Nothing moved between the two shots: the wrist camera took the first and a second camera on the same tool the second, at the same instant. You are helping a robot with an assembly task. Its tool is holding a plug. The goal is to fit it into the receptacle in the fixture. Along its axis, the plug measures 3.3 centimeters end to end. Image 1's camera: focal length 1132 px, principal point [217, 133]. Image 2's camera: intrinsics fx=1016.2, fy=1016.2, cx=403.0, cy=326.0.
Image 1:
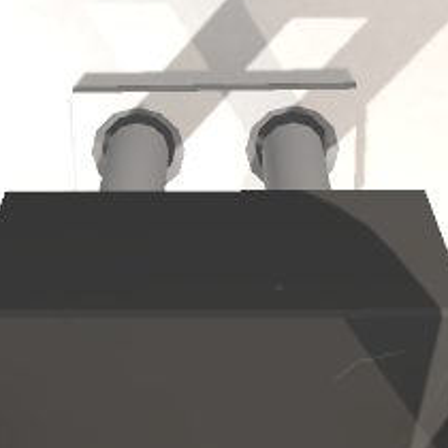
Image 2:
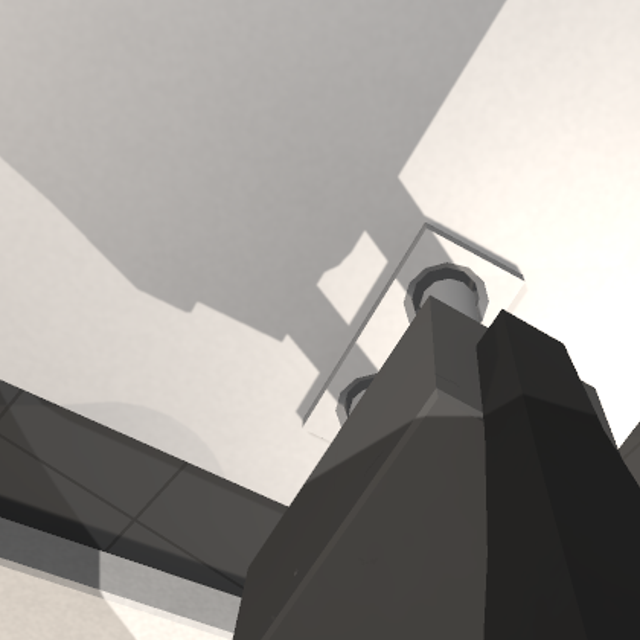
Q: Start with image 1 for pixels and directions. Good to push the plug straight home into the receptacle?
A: Not yet. Tilt the plug's tail end 3° nearer to the camera, pivoting on its tip. Then push it straight in.
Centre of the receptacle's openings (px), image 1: [215, 150]
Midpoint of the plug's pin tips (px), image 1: [215, 151]
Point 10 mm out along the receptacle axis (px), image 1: [214, 204]
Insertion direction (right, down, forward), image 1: [0.00, -0.36, 0.93]
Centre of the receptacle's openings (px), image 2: [410, 357]
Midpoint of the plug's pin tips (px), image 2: [411, 359]
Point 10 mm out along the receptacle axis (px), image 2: [417, 415]
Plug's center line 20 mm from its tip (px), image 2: [414, 486]
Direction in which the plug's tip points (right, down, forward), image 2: [0.00, -0.41, 0.91]
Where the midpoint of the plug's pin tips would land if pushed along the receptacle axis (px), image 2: [411, 357]
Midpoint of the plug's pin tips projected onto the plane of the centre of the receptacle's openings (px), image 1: [215, 149]

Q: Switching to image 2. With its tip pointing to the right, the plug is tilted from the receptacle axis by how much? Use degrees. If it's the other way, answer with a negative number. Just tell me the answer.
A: 3

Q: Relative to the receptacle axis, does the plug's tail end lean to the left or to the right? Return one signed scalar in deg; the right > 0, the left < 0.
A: -3
